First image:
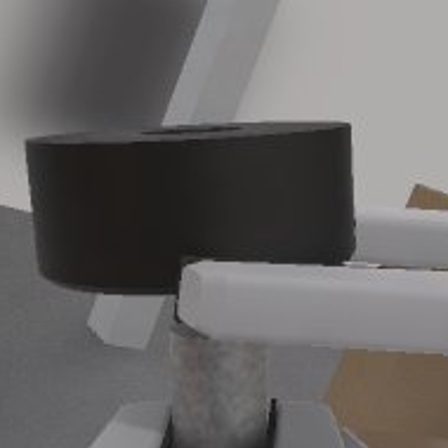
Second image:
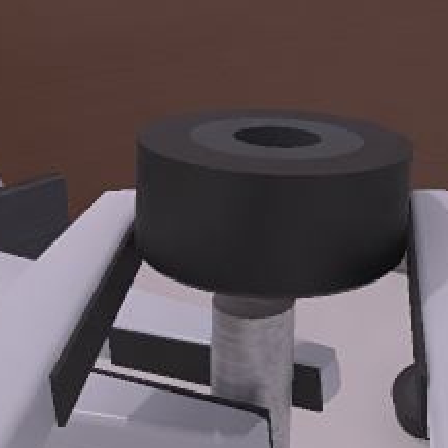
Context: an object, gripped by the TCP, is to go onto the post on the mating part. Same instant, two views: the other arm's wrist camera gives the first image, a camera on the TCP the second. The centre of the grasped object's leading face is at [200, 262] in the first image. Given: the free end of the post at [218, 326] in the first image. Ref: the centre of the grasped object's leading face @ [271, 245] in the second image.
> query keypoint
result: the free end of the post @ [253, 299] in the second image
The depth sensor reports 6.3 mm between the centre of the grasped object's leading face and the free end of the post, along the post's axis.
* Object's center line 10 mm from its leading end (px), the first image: [193, 162]
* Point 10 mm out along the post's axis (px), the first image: [216, 228]
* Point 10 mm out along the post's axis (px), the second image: [256, 218]
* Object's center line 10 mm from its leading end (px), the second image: [276, 162]
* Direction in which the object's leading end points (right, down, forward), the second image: [-0.07, 0.98, 0.16]
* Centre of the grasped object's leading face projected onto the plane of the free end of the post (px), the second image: [270, 295]
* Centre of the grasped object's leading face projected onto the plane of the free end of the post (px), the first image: [202, 324]
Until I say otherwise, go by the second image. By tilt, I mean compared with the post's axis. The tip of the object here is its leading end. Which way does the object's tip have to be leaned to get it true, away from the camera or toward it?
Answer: Away
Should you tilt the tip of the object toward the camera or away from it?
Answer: away
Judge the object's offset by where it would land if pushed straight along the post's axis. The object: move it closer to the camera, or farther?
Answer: Closer
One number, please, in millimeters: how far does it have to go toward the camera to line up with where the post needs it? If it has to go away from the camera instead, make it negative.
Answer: +0.8 mm
